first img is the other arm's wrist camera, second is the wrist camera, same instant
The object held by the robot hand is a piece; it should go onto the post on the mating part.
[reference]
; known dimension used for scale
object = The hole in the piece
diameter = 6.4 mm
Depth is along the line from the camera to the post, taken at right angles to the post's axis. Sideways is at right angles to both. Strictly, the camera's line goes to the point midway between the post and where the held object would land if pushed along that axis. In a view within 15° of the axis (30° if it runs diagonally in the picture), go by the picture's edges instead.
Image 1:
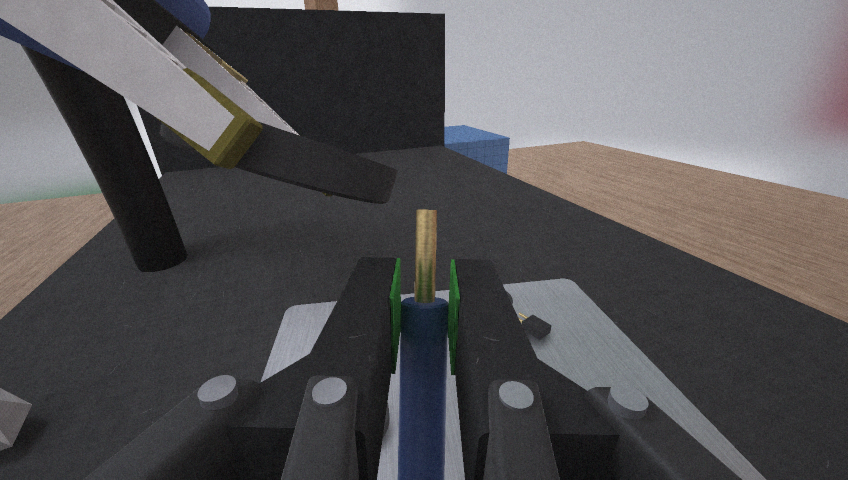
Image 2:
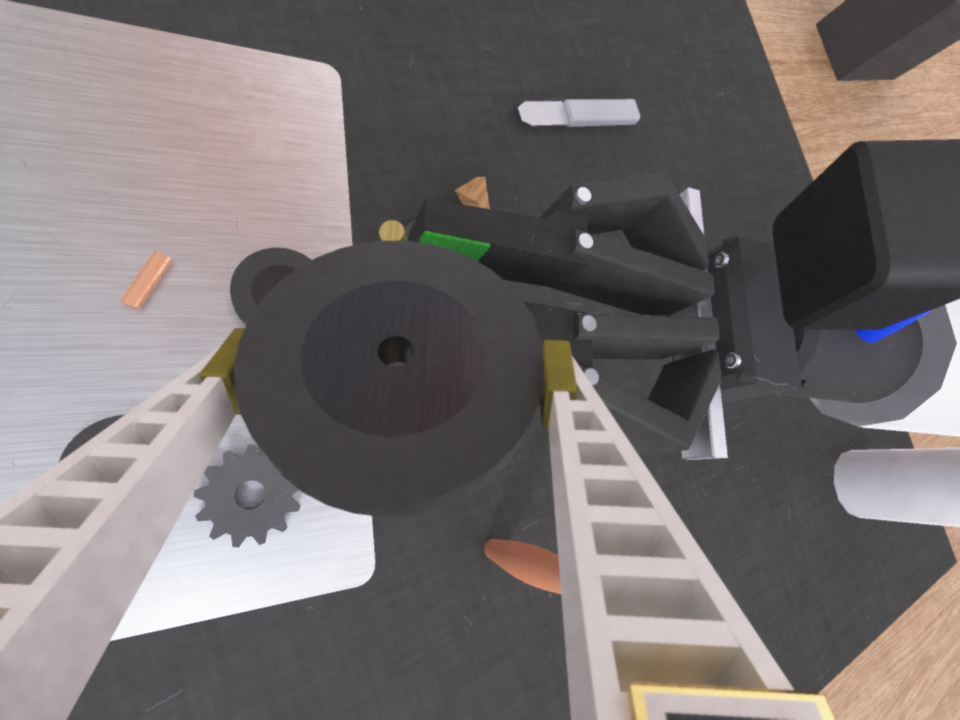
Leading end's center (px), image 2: (397, 376)

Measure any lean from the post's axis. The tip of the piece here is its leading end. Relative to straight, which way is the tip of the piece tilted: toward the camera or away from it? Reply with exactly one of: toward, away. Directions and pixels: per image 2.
toward

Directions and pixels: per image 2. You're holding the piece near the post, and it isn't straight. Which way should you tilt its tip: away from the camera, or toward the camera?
away
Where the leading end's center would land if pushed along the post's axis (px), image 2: (405, 385)
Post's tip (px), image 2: (391, 231)

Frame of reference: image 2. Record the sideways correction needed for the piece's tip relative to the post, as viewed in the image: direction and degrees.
Right, 13°

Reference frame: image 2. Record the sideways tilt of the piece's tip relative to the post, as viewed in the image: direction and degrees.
Left, 13°
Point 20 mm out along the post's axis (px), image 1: (428, 136)
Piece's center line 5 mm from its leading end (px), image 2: (396, 363)
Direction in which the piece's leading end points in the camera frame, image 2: [-0.10, 0.52, 0.85]
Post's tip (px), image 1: (426, 210)
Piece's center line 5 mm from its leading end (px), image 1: (293, 153)

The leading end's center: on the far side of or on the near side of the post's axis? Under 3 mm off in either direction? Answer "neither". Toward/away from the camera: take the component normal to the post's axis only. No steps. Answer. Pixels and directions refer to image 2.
Near side

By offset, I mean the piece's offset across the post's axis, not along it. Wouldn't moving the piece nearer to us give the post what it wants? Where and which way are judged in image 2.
No
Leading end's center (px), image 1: (288, 172)
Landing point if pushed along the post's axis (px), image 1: (287, 206)

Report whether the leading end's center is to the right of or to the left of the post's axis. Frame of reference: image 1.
Left

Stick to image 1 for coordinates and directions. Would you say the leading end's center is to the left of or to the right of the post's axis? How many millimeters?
Left, 36.3 mm
